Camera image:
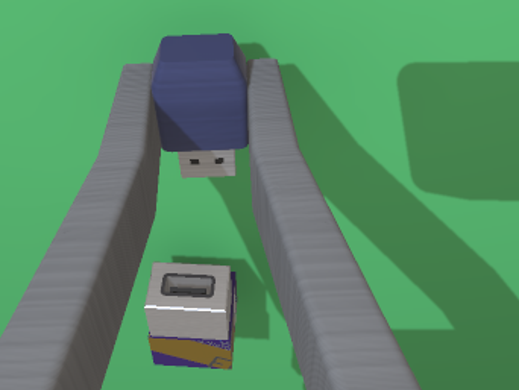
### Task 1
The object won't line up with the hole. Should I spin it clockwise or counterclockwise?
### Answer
Spin it 6° clockwise.

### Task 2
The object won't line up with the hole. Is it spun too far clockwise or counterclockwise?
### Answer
It's spun 6° too far counterclockwise.

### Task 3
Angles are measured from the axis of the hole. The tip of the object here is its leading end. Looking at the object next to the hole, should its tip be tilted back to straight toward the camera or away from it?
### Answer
Its tip should be tilted back toward the camera.

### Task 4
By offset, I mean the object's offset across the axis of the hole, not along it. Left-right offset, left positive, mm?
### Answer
-8 mm

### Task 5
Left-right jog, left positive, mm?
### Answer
8 mm
